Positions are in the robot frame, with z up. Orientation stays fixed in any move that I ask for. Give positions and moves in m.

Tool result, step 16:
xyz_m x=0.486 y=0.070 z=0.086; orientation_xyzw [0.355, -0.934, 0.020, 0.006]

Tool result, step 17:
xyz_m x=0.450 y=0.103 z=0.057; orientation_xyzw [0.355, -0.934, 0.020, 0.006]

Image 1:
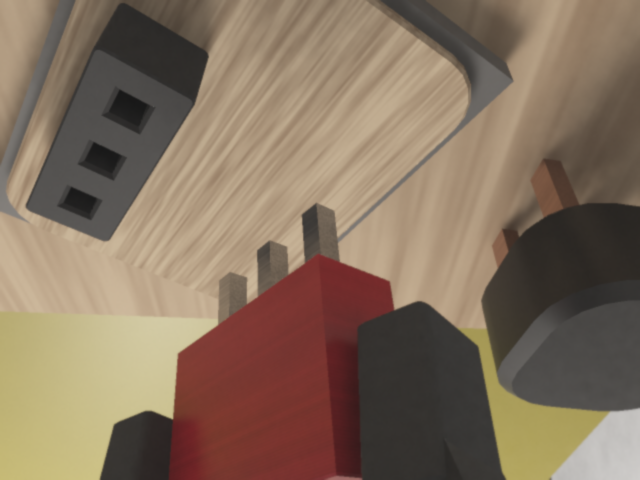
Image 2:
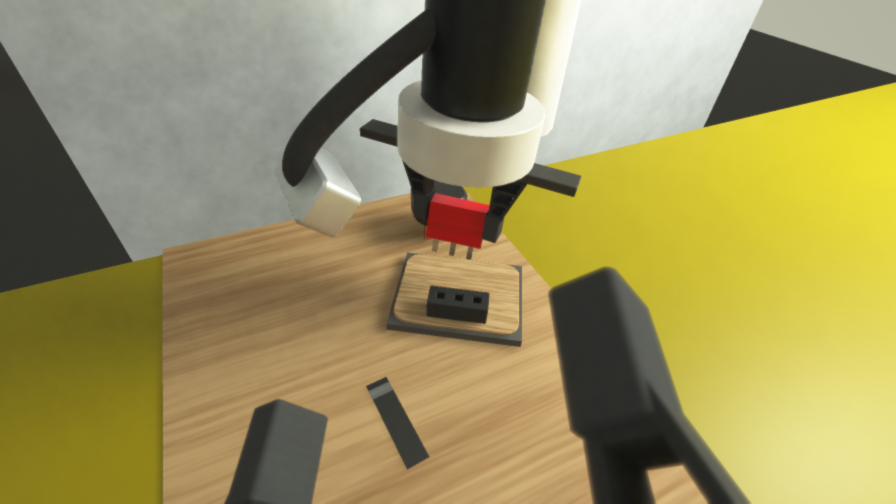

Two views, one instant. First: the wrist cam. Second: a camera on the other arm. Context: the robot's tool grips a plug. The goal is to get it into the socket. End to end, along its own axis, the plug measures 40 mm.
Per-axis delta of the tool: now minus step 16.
x=-0.036 y=0.033 z=-0.029
